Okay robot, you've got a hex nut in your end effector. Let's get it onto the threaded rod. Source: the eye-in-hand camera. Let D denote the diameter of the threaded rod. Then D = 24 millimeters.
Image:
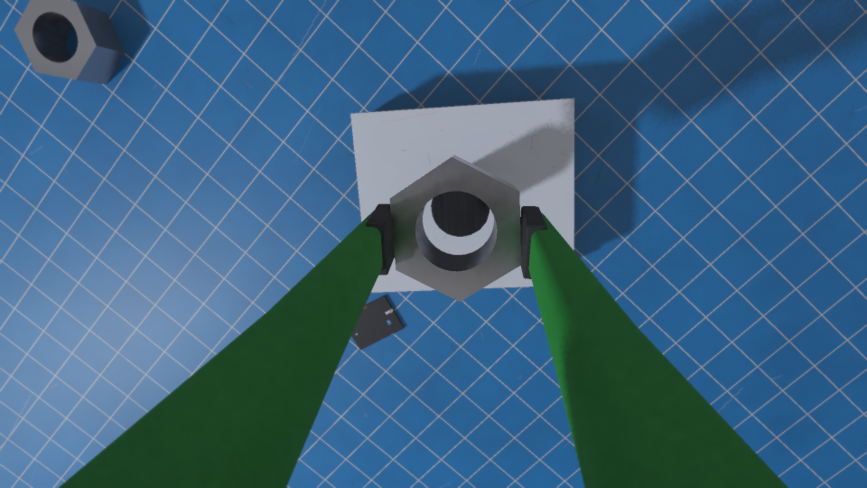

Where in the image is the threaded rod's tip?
[459, 208]
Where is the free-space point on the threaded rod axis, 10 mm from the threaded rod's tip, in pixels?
[459, 212]
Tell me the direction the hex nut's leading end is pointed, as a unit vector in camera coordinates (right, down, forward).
[0.07, -0.22, 0.97]
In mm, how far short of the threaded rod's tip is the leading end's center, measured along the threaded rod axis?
Can't tell exactly from nearly end-on: probably 20 to 39 mm. A look from the side would settle it.
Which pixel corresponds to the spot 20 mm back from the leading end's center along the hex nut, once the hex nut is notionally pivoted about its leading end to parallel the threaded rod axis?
[456, 231]
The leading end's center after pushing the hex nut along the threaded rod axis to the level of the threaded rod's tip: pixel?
[459, 209]
